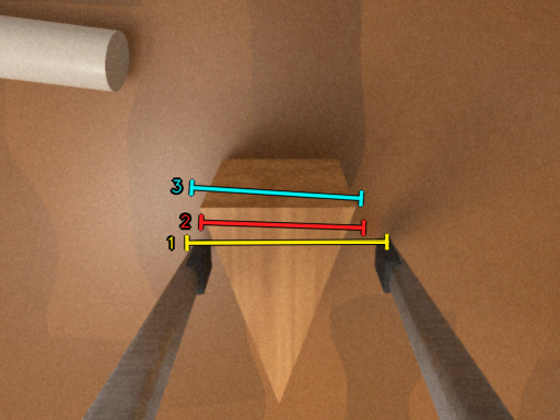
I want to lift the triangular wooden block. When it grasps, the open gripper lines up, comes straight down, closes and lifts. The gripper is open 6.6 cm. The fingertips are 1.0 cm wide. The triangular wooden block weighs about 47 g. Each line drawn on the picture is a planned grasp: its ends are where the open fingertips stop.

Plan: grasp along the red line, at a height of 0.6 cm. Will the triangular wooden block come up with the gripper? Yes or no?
Yes
